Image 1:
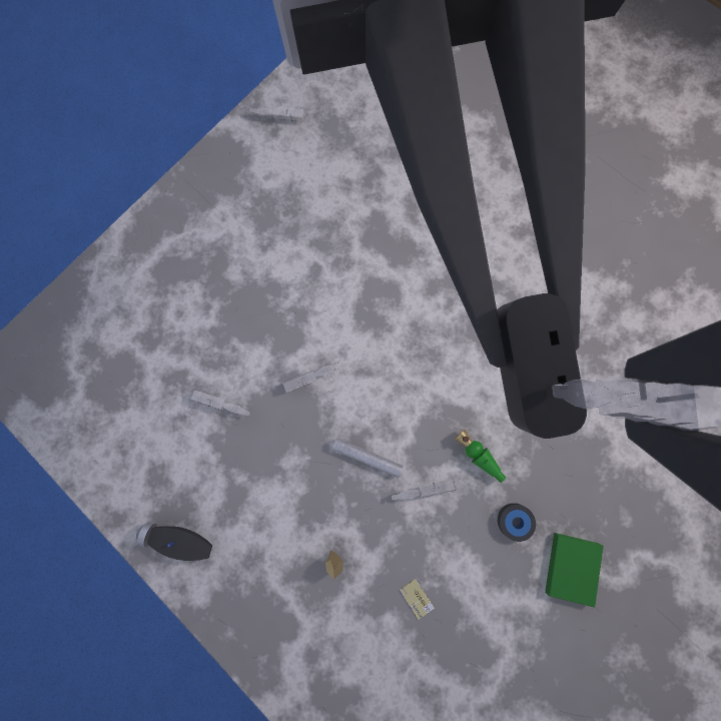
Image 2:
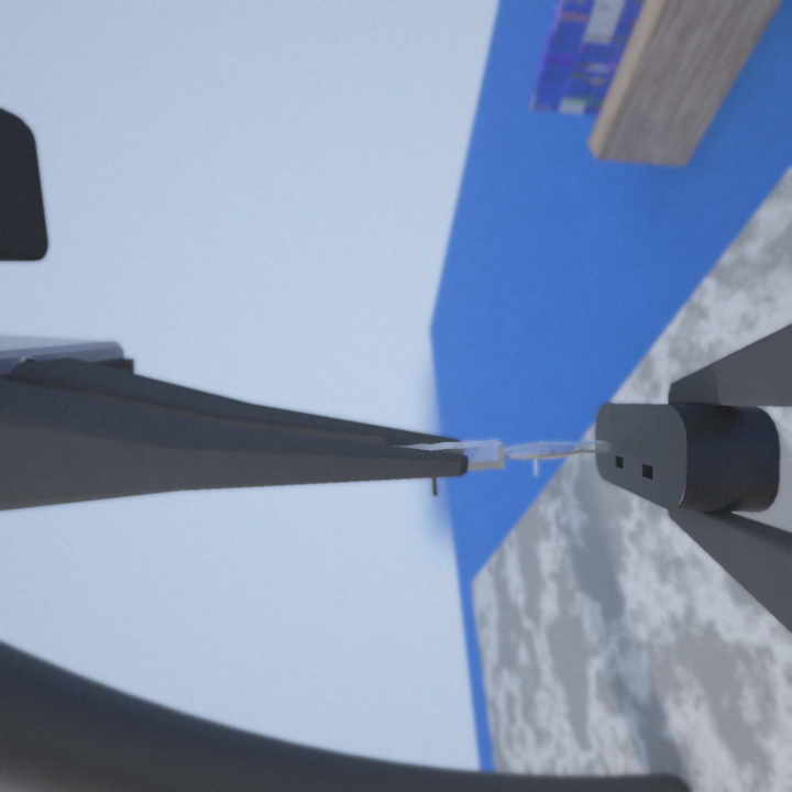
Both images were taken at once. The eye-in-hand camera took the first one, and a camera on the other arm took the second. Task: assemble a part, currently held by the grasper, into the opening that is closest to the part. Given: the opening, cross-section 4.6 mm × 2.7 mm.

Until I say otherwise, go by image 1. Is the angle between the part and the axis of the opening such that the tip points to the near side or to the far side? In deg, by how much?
5 degrees to the near side

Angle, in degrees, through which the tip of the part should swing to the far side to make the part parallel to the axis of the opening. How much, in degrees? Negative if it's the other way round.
5

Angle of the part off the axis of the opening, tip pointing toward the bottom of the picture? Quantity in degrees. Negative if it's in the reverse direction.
2

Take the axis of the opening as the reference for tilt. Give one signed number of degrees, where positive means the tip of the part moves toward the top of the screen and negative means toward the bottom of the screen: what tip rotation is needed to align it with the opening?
2

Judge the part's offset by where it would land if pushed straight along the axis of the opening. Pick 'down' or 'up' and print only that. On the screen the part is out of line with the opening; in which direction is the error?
down

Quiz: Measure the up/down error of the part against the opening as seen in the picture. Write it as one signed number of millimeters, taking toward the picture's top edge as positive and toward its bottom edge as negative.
-2.9 mm

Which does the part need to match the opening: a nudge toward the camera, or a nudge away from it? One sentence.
It needs a nudge away from the camera.

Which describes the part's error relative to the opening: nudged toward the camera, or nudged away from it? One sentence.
It's nudged toward the camera.

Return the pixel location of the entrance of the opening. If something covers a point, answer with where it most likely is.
(562, 382)

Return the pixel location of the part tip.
(554, 390)

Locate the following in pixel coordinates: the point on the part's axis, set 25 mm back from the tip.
(605, 395)

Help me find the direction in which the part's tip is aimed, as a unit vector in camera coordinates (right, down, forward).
[-0.08, 0.01, 1.00]

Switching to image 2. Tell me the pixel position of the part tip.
(609, 445)

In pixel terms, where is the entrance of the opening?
(619, 462)

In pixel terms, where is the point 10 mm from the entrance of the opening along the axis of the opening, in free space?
(576, 461)

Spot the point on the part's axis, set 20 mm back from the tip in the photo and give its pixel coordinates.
(525, 451)

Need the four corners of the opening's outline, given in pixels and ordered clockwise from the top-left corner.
(615, 455), (623, 457), (623, 469), (615, 466)

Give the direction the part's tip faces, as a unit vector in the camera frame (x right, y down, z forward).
[1.00, -0.08, -0.06]

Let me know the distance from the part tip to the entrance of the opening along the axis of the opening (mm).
1.8

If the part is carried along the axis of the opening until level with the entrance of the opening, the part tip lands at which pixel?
(616, 446)

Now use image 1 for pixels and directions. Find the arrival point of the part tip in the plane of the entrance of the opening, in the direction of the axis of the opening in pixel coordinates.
(552, 390)

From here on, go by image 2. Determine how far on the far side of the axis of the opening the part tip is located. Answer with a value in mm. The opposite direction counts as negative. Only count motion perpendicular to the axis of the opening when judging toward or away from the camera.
1.4

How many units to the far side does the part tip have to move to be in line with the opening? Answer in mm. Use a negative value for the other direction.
-1.4
